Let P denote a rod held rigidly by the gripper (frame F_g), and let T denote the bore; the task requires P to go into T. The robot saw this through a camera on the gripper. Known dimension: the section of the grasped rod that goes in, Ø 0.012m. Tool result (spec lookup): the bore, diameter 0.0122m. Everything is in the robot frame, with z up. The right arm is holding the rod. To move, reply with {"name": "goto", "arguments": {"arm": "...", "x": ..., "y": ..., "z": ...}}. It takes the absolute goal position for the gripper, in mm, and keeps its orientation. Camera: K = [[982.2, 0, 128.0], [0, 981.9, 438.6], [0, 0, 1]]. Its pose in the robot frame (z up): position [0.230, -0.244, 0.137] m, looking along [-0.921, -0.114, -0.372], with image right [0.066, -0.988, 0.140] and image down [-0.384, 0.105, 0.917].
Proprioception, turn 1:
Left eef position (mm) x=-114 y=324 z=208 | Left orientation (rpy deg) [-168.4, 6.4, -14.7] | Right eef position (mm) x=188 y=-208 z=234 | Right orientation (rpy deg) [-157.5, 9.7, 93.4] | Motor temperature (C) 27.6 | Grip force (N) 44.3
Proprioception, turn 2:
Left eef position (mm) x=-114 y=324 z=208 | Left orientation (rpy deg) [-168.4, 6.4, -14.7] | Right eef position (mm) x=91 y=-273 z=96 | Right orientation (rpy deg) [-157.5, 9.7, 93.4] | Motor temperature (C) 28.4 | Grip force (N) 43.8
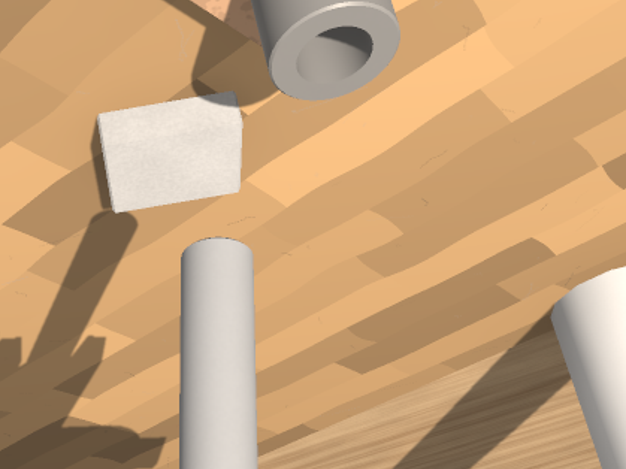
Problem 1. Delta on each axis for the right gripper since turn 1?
x=-97 y=-65 z=-138
